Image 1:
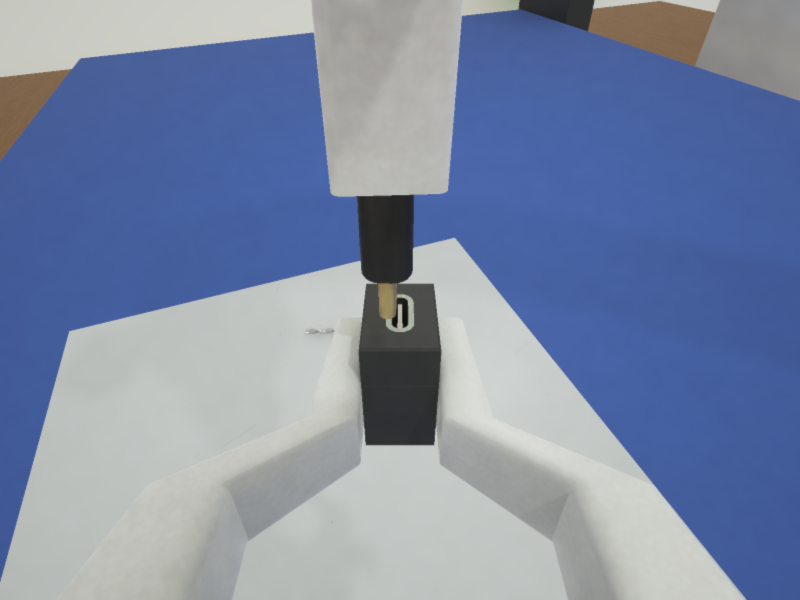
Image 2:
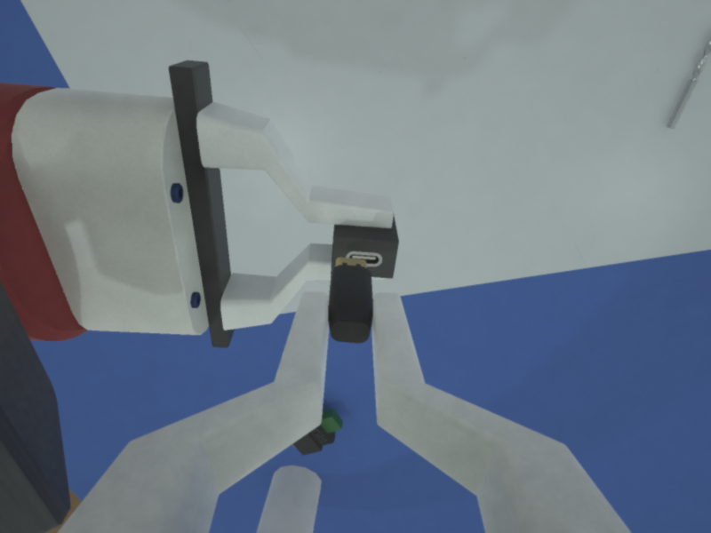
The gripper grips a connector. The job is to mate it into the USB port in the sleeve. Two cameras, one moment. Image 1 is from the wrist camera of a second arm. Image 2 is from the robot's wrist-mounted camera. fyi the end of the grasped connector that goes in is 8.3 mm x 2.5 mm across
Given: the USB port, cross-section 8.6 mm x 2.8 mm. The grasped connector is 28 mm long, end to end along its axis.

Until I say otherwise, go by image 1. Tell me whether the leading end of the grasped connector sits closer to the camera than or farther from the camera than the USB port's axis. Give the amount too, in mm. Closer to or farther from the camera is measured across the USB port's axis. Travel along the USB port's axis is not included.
3.8 mm closer
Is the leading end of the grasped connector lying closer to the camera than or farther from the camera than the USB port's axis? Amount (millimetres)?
3.8 mm closer
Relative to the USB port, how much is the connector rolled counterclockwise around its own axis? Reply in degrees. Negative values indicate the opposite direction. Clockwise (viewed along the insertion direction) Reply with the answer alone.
-2
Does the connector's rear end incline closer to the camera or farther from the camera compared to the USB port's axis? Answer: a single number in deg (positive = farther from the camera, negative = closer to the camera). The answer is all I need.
0
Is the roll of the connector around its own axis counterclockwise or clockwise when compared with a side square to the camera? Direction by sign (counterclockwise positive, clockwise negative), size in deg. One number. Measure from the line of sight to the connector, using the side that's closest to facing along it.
-3
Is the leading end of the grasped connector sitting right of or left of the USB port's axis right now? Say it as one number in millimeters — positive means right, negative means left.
-1.8
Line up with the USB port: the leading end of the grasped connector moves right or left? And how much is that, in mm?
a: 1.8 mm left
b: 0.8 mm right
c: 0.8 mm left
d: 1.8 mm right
d
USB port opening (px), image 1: (399, 312)
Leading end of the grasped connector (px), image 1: (388, 303)
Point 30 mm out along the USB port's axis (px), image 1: (399, 128)
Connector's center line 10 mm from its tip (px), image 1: (387, 247)
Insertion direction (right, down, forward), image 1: [0.00, 0.81, 0.59]
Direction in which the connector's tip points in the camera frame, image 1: [0.00, 0.81, 0.59]
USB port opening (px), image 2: (364, 259)
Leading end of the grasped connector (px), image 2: (351, 261)
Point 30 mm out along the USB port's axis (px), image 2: (366, 331)
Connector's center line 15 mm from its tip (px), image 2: (350, 295)
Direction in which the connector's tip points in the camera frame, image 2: [0.00, -0.55, 0.84]
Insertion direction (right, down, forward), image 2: [0.00, -0.55, 0.84]
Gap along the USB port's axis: 4.7 mm
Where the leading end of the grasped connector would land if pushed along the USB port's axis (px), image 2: (351, 252)
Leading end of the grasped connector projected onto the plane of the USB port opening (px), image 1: (389, 326)
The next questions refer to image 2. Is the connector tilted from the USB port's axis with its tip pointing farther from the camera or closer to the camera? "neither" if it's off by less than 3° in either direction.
neither
